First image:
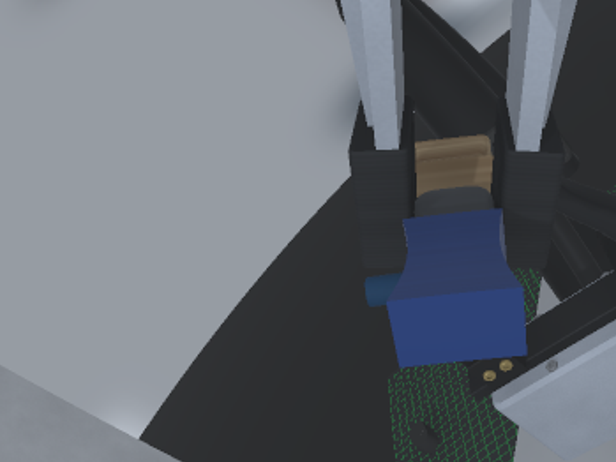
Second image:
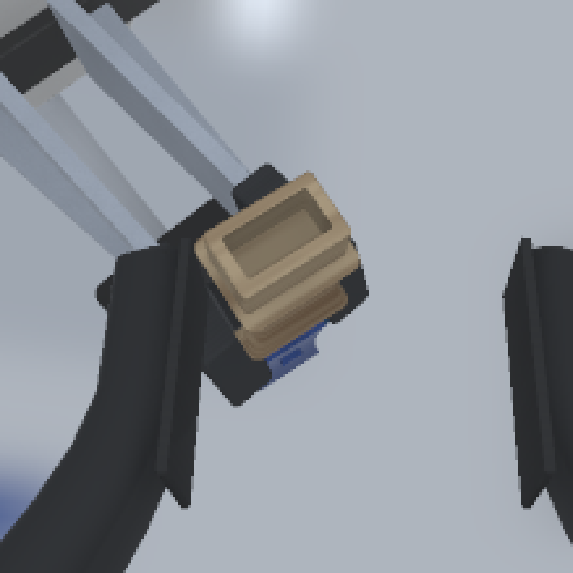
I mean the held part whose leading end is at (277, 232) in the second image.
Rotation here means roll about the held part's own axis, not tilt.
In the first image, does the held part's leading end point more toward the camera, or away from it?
Away
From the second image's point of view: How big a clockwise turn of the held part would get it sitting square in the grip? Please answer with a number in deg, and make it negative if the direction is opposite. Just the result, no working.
-7.3
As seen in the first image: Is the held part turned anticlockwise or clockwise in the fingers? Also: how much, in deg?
7.3° anticlockwise
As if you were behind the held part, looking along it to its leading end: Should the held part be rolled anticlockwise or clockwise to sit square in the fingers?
Clockwise
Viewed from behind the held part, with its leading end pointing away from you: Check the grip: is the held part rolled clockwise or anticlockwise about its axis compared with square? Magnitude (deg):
7.3° anticlockwise
